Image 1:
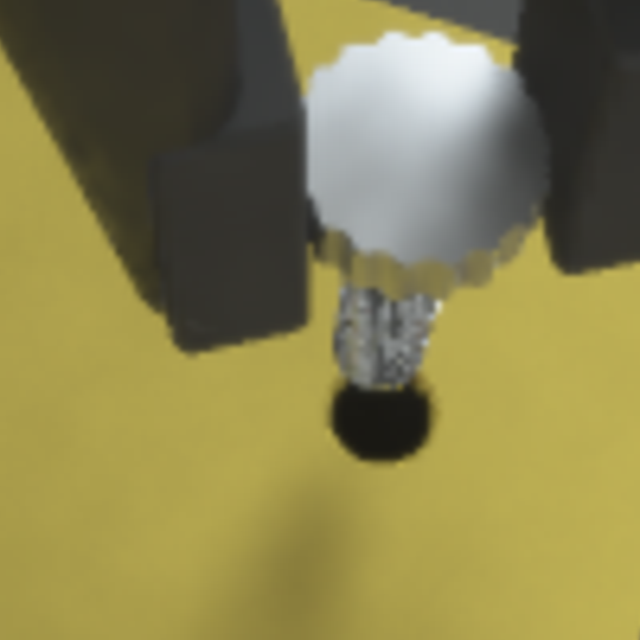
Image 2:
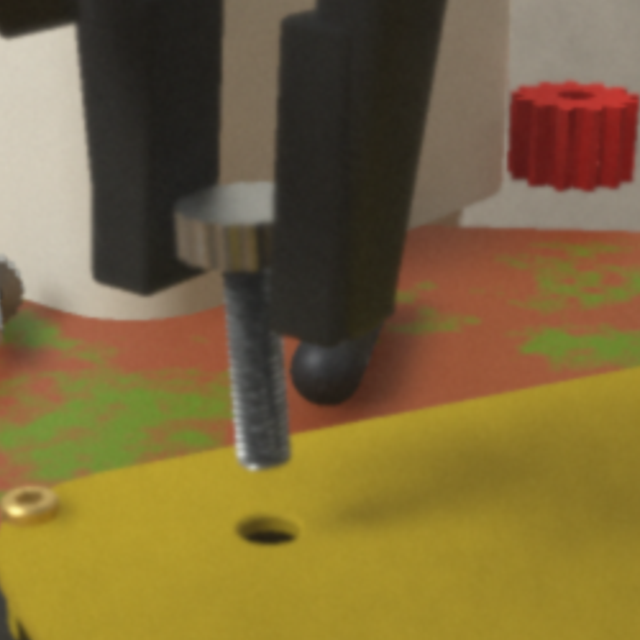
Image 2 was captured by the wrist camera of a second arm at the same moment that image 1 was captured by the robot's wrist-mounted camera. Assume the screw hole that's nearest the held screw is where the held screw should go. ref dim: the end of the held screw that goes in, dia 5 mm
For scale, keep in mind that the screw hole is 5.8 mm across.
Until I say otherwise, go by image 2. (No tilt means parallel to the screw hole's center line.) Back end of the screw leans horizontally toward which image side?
Left

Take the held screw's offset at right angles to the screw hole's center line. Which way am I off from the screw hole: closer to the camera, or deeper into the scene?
Closer to the camera.
